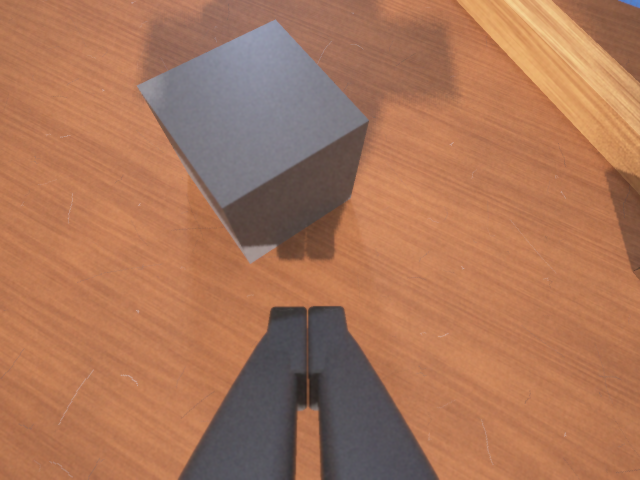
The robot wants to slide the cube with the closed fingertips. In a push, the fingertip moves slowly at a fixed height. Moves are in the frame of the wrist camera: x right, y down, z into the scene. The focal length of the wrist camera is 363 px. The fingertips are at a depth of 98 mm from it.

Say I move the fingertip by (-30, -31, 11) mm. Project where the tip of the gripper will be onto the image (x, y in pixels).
(209, 212)

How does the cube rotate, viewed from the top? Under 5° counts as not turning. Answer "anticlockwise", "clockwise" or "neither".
clockwise

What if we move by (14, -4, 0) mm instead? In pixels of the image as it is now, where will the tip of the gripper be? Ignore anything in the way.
(360, 308)
